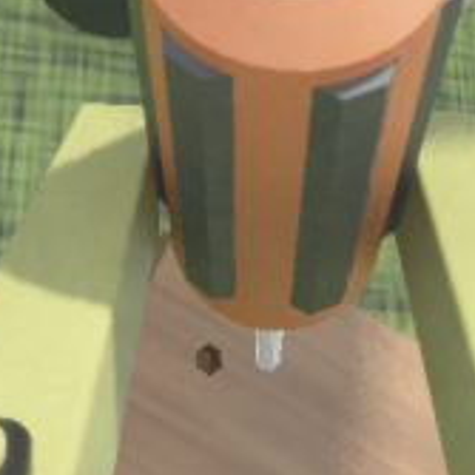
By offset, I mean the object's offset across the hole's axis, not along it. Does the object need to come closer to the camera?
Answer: Yes.

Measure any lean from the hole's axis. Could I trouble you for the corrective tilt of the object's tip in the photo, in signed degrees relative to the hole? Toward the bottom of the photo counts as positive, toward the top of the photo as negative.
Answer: -15°

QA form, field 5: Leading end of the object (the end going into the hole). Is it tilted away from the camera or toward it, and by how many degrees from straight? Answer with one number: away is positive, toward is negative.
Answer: 21°

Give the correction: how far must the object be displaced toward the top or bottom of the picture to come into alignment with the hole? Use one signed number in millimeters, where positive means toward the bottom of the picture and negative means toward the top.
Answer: -1.9 mm

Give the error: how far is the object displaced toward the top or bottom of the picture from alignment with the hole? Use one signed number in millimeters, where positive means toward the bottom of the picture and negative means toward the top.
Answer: +1.9 mm
